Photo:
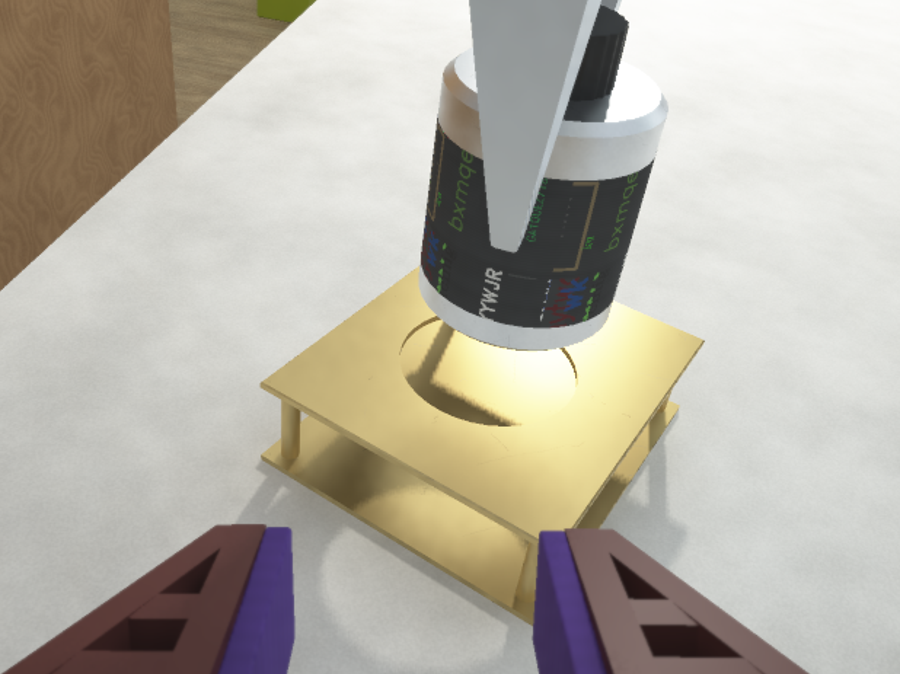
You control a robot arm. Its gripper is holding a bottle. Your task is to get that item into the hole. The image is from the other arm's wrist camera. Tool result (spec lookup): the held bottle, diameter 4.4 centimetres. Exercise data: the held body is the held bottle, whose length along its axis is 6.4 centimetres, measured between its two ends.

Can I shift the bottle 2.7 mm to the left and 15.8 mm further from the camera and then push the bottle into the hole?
Yes. It's already straight, so go ahead.

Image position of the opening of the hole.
x=488, y=363

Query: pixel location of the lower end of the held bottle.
x=513, y=296

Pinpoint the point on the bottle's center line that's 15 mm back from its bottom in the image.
x=524, y=240

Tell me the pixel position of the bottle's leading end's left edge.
x=427, y=279

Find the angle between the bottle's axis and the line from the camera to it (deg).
56°

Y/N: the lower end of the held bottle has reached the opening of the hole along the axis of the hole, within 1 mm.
No

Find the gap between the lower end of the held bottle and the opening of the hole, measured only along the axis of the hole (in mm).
33.6 mm

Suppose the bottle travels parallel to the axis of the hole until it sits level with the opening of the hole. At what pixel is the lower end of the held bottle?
x=491, y=404

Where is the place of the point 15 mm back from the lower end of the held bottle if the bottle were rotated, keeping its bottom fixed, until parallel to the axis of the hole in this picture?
x=524, y=240

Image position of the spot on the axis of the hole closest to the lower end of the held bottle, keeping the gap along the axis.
x=509, y=258

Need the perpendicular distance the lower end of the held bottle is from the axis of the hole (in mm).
16.0 mm
